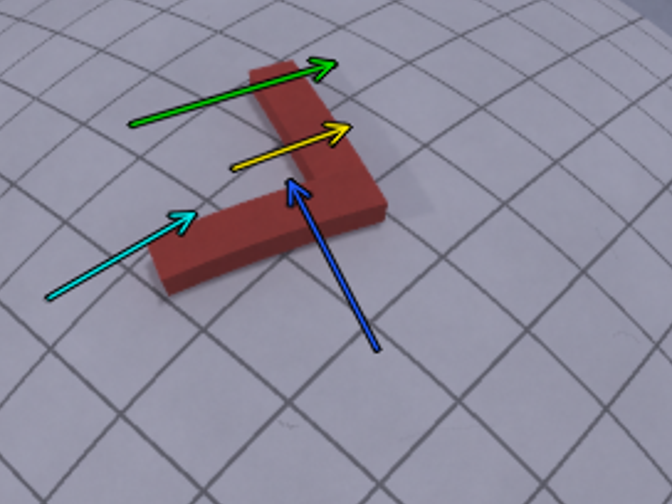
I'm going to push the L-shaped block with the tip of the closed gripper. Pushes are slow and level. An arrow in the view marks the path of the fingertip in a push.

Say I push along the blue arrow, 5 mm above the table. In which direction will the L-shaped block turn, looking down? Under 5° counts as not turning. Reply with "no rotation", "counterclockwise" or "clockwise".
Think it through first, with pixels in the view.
The push goes from [377, 349] to [290, 182].
In the view, it goes mostly up.
The center of mass is at [284, 174].
The push's line passes through the center of mass.
Pushing up, through the center of mass, slides it with almost no turn.
Answer: no rotation
